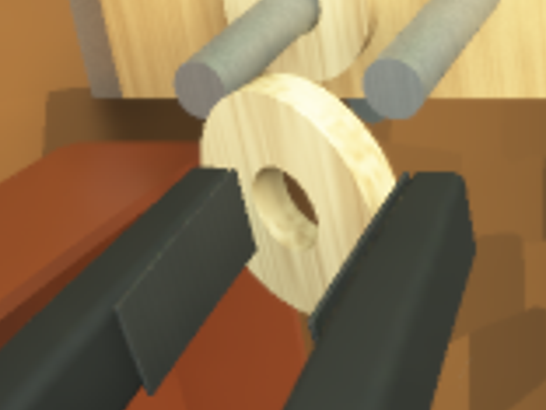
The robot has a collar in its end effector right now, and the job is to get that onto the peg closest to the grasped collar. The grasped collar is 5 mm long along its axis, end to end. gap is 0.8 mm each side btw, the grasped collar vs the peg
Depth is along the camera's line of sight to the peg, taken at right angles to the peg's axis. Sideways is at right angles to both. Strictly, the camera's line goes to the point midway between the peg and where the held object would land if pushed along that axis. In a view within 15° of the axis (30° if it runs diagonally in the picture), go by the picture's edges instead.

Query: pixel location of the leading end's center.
[314, 188]
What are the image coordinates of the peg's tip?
[392, 89]
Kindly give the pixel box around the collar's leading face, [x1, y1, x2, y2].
[231, 72, 408, 295]
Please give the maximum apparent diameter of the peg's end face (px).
66 px
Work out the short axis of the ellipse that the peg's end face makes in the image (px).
56 px
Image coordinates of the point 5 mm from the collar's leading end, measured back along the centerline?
[286, 208]
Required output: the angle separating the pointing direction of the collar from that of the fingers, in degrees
19.1 degrees
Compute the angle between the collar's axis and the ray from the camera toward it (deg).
53.7 degrees
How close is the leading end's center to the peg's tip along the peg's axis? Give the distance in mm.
27.8 mm
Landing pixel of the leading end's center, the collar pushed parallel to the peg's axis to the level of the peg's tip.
[394, 87]
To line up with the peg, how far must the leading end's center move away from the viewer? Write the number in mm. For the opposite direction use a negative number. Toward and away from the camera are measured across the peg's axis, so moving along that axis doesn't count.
0.4
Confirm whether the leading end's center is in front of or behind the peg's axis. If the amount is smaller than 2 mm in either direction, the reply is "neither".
neither
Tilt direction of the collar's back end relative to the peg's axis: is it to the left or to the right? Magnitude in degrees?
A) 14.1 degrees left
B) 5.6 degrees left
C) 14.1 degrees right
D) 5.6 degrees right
A
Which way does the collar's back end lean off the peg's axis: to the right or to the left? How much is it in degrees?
Left, 14.1 degrees
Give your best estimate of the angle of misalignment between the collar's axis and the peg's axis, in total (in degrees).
19.1 degrees
